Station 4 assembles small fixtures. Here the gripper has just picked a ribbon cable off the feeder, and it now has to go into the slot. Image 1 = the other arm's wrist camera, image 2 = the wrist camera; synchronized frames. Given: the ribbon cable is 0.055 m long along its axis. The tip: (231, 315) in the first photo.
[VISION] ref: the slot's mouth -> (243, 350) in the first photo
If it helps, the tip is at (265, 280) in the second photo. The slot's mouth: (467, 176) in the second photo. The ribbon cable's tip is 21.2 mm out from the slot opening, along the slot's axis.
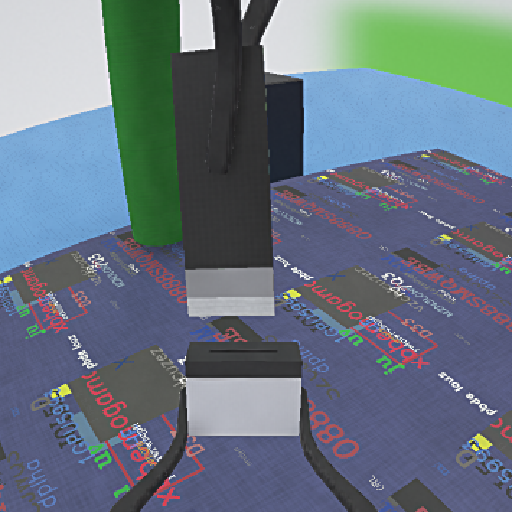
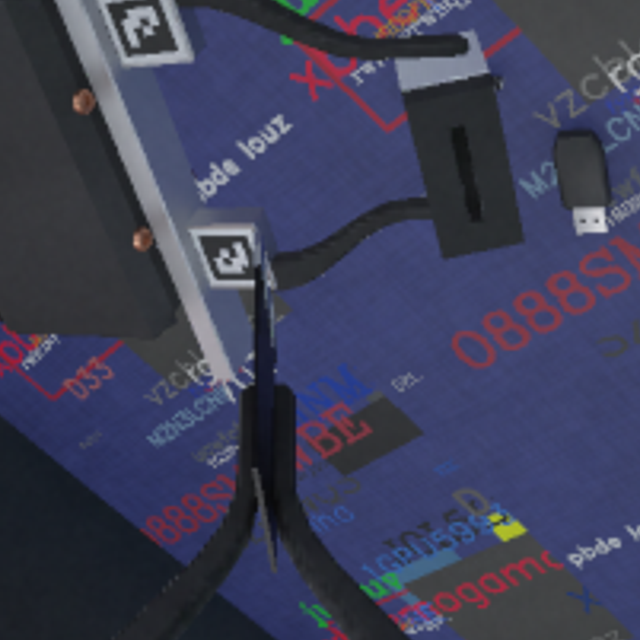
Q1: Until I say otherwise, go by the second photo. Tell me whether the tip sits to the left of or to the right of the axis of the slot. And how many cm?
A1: 3.5 cm left

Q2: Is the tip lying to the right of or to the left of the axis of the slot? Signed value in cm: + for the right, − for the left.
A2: -3.5

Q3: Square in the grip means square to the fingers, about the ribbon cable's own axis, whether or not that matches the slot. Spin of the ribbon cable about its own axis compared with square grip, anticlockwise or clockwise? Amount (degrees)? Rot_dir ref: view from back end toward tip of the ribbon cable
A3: 8° anticlockwise

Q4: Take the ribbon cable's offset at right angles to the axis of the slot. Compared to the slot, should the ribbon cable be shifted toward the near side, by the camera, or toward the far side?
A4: Toward the near side, 2 mm.

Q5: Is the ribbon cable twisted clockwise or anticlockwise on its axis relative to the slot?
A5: clockwise

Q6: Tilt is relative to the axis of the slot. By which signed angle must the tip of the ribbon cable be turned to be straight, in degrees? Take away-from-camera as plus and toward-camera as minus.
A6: -3°

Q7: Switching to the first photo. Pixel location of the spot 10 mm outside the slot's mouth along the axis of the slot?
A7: (243, 317)

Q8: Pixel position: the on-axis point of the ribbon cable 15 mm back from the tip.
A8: (227, 243)

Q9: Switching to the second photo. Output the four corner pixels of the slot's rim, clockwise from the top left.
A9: (449, 129), (463, 127), (483, 220), (471, 223)

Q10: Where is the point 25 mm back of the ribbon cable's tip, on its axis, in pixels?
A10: (265, 375)

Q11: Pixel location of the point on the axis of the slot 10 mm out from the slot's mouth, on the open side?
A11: (475, 207)

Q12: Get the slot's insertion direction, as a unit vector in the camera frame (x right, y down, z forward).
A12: [0.01, -0.70, 0.71]

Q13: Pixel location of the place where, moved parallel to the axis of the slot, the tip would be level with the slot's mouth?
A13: (266, 209)

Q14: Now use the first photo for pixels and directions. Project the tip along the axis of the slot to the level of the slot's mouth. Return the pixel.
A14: (232, 406)

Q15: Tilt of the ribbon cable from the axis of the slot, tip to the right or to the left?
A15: right
